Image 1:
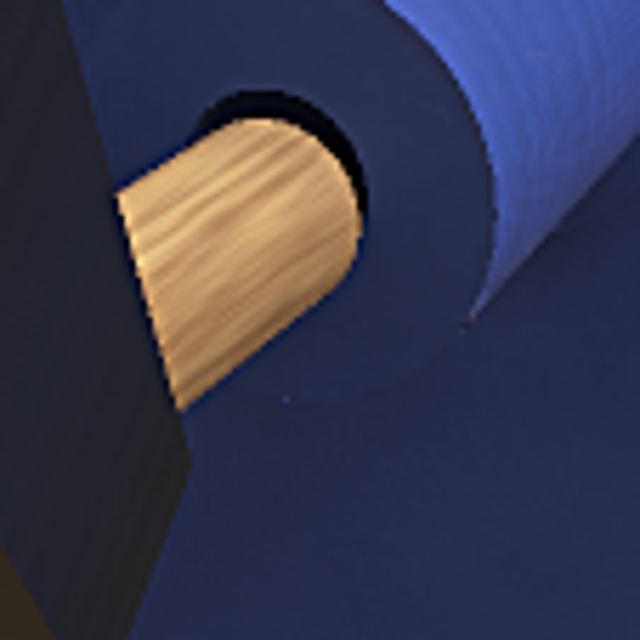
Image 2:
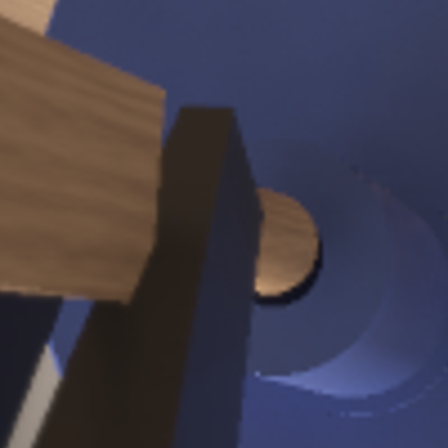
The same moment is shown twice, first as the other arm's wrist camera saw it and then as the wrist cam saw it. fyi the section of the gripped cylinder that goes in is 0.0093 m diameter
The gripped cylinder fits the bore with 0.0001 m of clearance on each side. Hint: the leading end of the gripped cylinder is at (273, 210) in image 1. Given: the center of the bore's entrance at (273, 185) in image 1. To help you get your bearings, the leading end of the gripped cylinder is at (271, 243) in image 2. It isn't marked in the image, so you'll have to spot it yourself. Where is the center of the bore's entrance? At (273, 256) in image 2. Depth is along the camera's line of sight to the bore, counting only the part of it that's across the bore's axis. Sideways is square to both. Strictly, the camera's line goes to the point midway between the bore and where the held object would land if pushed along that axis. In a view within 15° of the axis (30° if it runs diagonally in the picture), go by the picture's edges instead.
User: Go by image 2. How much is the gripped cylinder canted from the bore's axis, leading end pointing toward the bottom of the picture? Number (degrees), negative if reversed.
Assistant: -4
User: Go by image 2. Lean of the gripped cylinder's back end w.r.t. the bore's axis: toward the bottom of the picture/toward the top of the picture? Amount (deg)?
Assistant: down, 4°
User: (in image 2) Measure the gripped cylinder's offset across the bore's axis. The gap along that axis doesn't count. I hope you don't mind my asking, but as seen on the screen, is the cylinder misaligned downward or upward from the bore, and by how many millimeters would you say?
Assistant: Upward, 0.9 mm
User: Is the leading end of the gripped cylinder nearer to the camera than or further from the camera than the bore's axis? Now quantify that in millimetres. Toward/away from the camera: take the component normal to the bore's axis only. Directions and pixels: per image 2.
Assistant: further, 0.5 mm
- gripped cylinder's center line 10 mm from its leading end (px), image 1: (182, 276)
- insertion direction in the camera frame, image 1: [0.47, -0.46, 0.75]
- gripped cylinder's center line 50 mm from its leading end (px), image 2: (31, 181)
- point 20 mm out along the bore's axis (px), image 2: (199, 219)
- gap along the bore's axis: 0.5 mm
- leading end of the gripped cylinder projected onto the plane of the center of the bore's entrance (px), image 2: (273, 244)
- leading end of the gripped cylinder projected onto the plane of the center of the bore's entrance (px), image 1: (277, 207)
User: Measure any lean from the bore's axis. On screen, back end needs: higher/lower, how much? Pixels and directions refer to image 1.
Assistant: Lower, 3°
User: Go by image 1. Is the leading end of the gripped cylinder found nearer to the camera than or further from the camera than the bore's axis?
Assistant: further
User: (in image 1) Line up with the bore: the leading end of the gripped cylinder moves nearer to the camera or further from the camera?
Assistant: nearer
